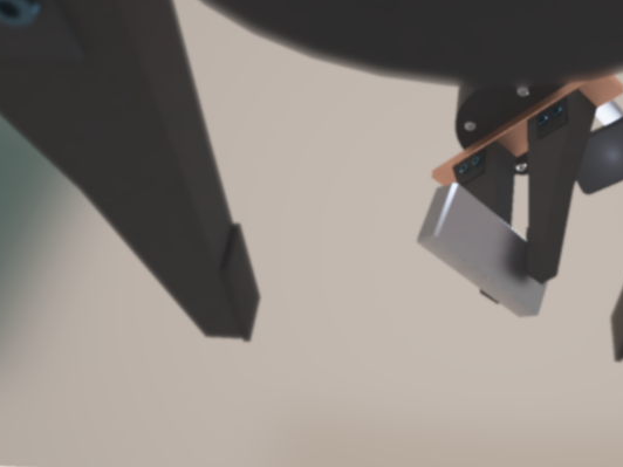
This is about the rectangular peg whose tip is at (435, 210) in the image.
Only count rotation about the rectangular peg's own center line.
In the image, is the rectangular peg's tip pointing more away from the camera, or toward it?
Toward
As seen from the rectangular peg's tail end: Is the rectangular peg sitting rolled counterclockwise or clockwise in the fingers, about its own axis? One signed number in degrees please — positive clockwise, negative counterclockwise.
-17.4
